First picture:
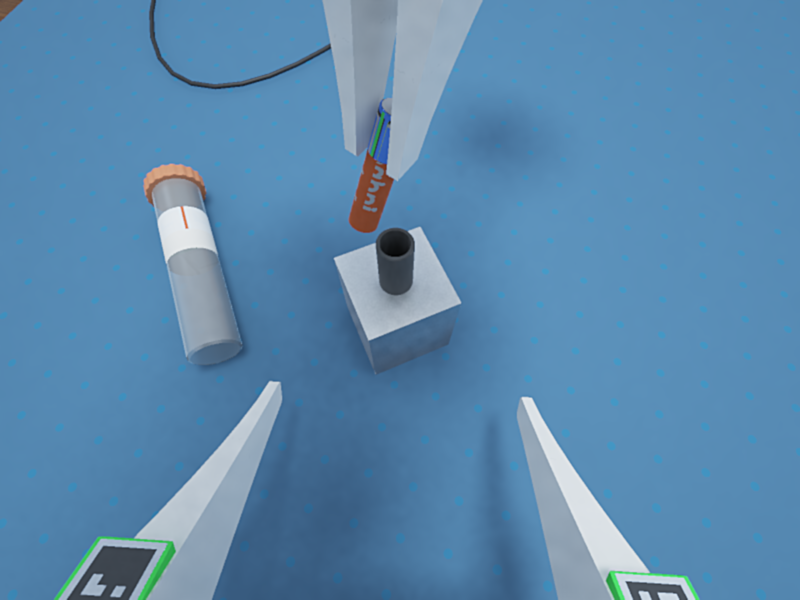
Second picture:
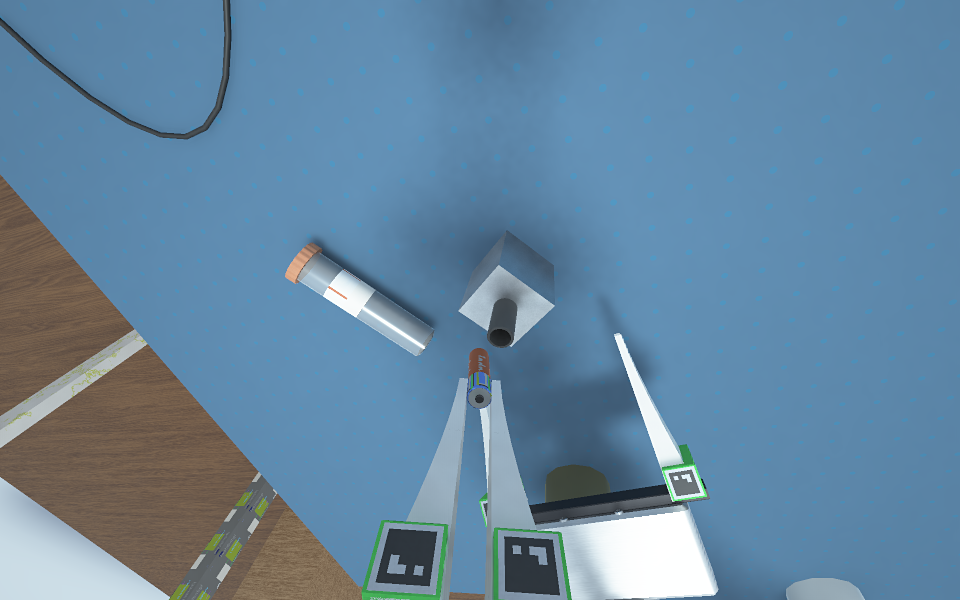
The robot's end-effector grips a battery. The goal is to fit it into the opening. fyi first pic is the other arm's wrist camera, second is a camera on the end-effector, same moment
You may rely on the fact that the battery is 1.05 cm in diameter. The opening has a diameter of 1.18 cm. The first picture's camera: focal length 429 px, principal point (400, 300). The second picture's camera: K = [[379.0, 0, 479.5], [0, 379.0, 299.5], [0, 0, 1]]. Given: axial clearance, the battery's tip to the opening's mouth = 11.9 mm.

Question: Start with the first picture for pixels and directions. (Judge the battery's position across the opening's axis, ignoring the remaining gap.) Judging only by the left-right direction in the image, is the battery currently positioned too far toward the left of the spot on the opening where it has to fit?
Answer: Yes

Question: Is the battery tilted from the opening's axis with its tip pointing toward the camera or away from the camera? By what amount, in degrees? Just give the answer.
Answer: Toward, 9°

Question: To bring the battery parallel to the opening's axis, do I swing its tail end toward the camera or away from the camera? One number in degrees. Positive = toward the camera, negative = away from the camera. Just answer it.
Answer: 9

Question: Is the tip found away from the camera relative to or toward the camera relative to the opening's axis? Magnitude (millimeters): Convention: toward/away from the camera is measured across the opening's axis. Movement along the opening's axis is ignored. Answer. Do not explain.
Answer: Away, 2.0 mm

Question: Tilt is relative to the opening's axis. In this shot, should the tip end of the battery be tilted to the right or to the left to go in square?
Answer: It should be tilted to the right.

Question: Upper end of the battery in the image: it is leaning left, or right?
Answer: right

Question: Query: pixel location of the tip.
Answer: (363, 222)

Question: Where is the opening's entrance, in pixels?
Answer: (395, 243)

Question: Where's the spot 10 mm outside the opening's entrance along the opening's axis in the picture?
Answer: (394, 228)

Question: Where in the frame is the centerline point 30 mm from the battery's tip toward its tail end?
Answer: (385, 151)

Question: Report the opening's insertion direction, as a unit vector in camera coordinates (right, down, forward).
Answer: [0.00, 0.42, 0.91]

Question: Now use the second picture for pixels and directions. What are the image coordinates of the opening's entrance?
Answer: (500, 337)

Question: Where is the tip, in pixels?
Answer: (478, 356)

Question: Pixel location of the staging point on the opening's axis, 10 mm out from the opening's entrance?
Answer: (498, 349)

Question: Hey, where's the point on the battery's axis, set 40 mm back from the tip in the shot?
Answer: (479, 393)

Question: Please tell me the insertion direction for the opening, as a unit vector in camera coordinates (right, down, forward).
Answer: [0.15, -0.53, 0.84]

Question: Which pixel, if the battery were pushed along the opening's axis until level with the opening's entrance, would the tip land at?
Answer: (482, 343)

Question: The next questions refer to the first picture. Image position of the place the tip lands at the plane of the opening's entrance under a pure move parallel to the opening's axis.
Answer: (365, 241)
